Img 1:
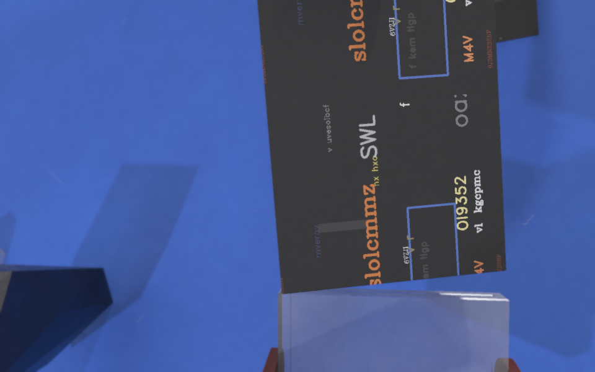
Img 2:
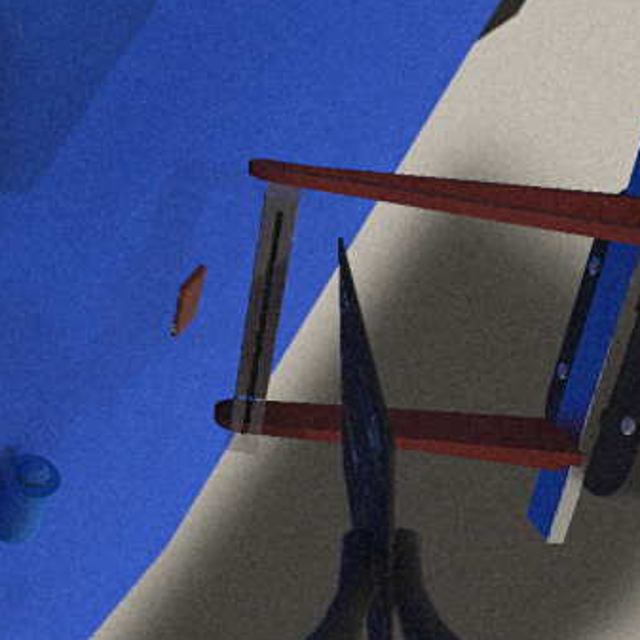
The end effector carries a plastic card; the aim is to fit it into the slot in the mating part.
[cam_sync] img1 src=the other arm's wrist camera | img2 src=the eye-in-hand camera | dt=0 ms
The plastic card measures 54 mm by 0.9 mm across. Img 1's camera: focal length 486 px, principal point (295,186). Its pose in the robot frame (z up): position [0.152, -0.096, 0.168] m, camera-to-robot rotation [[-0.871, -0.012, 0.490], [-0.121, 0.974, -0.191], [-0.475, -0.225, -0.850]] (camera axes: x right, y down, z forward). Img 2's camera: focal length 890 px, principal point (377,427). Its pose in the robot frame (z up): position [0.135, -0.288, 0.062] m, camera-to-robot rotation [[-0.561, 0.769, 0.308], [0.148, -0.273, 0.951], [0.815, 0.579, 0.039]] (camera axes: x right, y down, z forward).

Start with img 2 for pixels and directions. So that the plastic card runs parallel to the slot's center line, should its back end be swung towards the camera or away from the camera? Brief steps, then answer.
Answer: Leading end at (342,357)
50 mm back along its center line: (364,477)
If it were straight, that would be at (347,455)
The difference has a component of 21.5 px away from the camera
At about 5.31 px/mm, that's 21.5 / 5.31 = 4.0 mm
Its back end leans asin(4.0 / 50) = 5° that way, so its leading end points towards the camera
Final answer: Towards

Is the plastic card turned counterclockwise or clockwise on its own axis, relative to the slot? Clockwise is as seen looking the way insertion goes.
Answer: Counterclockwise

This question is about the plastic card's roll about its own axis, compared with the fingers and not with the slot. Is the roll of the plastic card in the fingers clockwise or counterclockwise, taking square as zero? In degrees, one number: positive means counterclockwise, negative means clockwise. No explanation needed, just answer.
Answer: -1

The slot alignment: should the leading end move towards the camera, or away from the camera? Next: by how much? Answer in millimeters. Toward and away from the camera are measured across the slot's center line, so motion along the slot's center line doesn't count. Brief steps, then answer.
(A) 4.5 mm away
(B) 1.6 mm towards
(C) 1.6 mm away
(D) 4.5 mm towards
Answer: Img 2: leading end at (342,357), slot at (260,333)
Img 1: leading end at (395,281), slot at (389,292)
Let g be the gap along the axis, d the offset away from img 2's camera, and s the offset to the right in img 2
s ≈ 18.5 mm
In img 2 it looks 1.0 mm out along the axis: 0.31 g + 0.94 d - 0.14 s = 1.0
In img 1 it looks 2.5 mm out along the axis: 0.97 g - 0.04 d - 0.22 s = 2.5
Solving: g = 6.8 mm, d = 1.6 mm
Final answer: B

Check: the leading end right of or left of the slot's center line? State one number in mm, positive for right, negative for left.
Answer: 18.5

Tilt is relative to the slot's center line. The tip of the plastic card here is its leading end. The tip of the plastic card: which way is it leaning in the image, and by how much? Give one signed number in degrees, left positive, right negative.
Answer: 4°

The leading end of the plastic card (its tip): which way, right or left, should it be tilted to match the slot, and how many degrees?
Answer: Right, 4°
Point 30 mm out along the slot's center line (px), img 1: (390,182)
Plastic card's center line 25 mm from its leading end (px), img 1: (389,176)
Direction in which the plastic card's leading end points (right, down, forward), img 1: [0.08, 0.99, 0.08]
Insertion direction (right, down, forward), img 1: [0.00, 1.00, 0.02]
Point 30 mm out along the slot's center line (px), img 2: (249,380)
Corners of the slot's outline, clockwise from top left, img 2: (275,216), (282,217), (246,438), (240,437)
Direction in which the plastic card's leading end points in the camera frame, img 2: [-0.11, -0.48, 0.87]
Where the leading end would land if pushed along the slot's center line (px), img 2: (341,347)
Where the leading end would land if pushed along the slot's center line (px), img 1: (395,310)
